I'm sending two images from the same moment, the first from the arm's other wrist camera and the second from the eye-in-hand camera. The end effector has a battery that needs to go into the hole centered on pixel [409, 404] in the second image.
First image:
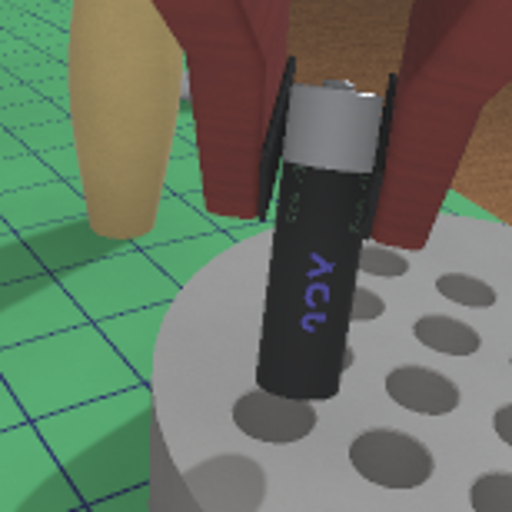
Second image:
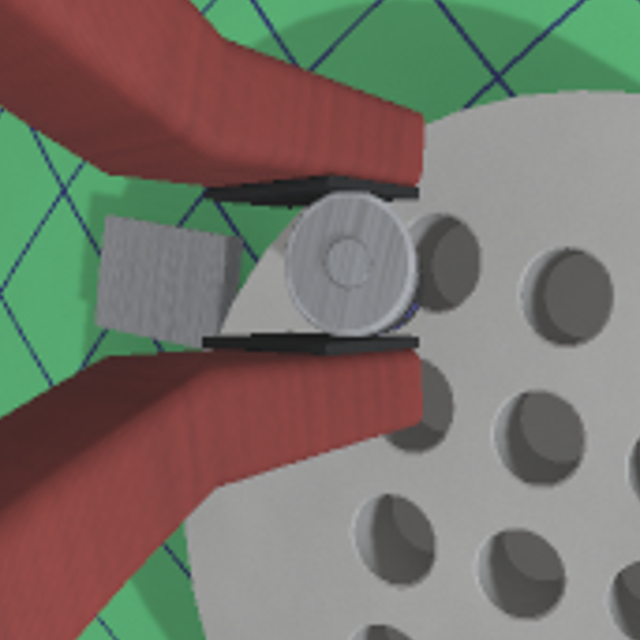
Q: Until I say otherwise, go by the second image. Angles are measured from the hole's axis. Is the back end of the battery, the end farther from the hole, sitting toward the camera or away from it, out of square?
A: Toward the camera
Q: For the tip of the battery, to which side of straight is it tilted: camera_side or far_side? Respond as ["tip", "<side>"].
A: ["tip", "far_side"]
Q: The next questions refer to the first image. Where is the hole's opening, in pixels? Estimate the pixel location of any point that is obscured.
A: (391, 456)
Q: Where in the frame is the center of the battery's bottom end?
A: (296, 386)
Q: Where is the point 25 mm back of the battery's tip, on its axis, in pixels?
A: (317, 242)
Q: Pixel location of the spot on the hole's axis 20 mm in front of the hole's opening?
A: (416, 368)
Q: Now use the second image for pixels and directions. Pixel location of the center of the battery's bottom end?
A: (380, 284)
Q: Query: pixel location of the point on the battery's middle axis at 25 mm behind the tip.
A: (367, 275)
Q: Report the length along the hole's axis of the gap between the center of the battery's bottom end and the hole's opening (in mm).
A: 11.5
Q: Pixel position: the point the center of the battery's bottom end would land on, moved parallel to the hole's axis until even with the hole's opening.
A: (404, 284)
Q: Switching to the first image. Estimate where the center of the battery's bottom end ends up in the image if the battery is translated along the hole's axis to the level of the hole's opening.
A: (287, 436)
